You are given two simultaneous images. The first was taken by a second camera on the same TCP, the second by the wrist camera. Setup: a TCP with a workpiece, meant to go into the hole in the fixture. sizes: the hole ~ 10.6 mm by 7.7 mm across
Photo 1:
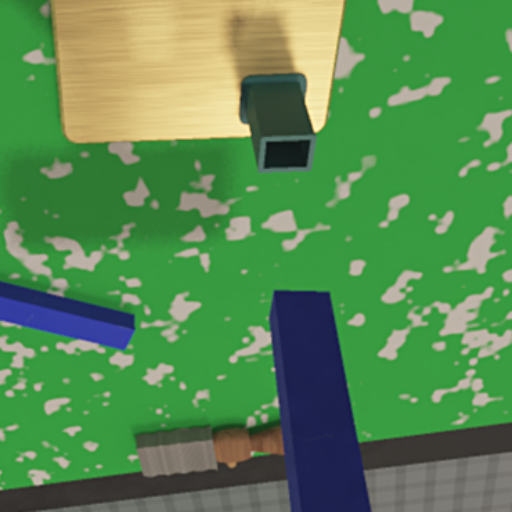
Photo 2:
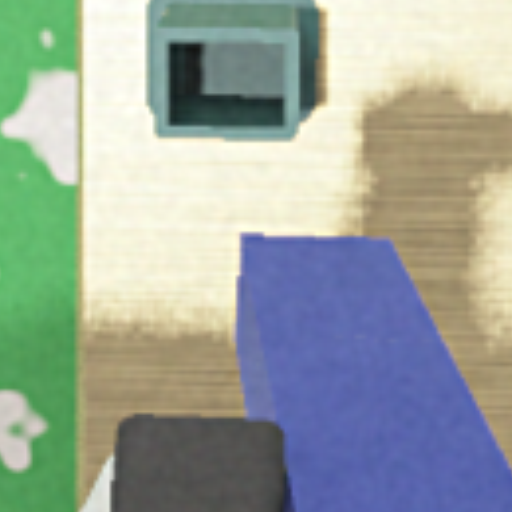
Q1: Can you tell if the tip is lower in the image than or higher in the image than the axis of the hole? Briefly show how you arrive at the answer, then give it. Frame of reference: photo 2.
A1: Tip at [311, 288], hole at [226, 84]
Gap along the axis ≈ 60.2 mm
Pushed straight in, it lands at [305, 160]
Its miss has a component of 76.8 px down in the image
Scale that way ≈ 11.02 px/mm
Offset = 76.8 / 11.02 = 7.0 mm
Answer: Lower
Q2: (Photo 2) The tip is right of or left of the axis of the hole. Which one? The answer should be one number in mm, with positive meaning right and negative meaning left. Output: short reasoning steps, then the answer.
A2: Tip at [311, 288], hole at [226, 84]
Gap along the axis ≈ 60.2 mm
Pushed straight in, it lands at [305, 160]
Its miss has a component of 78.5 px right
Scale that way ≈ 11.1 px/mm
Offset = 78.5 / 11.1 = 7.1 mm
Answer: 7.1
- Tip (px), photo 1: [298, 305]
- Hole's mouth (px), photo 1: [286, 154]
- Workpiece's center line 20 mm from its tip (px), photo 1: [310, 385]
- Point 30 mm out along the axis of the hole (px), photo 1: [307, 232]
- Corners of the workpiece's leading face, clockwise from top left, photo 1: [273, 289], [329, 291], [323, 319], [268, 318]
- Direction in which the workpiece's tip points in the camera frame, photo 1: [0.06, -0.72, 0.69]
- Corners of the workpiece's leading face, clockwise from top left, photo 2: [239, 232], [389, 238], [383, 343], [234, 338]
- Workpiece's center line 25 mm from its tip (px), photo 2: [337, 367]
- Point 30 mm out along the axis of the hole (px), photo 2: [217, 128]
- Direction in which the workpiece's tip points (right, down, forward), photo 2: [-0.09, -0.19, 0.98]
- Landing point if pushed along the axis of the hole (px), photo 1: [259, 130]
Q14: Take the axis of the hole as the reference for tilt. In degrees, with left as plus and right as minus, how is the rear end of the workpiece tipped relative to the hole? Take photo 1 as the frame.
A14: +3°
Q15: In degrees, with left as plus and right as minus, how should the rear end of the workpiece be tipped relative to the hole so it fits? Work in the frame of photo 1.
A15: -3°
